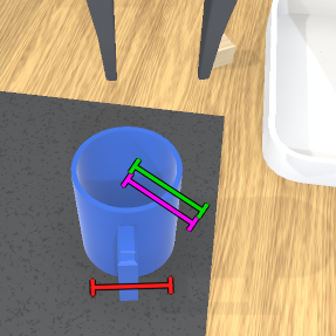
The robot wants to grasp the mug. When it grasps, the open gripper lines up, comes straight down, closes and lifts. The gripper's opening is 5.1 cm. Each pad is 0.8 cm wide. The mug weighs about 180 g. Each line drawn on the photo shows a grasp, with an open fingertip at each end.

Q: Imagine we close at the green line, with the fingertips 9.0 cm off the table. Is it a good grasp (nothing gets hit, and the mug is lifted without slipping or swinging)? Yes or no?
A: No
